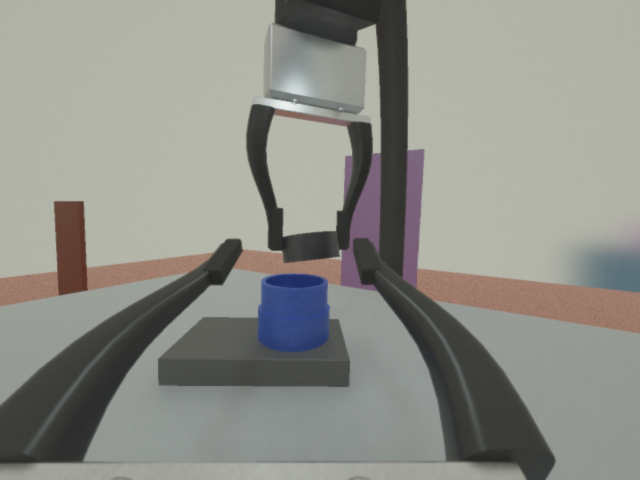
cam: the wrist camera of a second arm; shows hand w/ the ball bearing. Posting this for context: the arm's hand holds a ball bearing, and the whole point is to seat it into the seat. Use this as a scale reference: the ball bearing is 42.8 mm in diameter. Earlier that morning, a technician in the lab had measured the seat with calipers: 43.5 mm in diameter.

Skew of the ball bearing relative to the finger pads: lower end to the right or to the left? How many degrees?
right, 5°
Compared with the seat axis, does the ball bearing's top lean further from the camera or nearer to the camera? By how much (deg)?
further, 9°
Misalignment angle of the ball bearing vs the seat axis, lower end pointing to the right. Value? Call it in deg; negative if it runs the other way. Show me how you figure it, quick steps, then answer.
Lower end at (311, 259)
10 mm back along its center line: (310, 246)
If it were straight, that would be at (312, 246)
The difference has a component of 1.8 px to the left
At about 1.33 px/mm, that's 1.8 / 1.33 = 1.4 mm
Its top leans asin(1.4 / 10) = 8° that way, so its lower end points to the right
Final answer: 8
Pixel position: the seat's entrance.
(295, 280)
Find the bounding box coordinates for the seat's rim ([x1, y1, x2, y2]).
[265, 274, 323, 287]
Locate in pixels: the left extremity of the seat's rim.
(265, 279)
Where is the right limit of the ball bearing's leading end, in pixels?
(339, 256)
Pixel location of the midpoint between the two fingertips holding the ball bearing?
(310, 249)
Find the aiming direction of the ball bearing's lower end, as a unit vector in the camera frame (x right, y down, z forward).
[0.11, 0.99, -0.06]
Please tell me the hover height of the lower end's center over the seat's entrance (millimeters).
15.3 mm
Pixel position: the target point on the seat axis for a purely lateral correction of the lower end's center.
(295, 259)
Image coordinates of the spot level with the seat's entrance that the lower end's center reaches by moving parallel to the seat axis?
(311, 279)
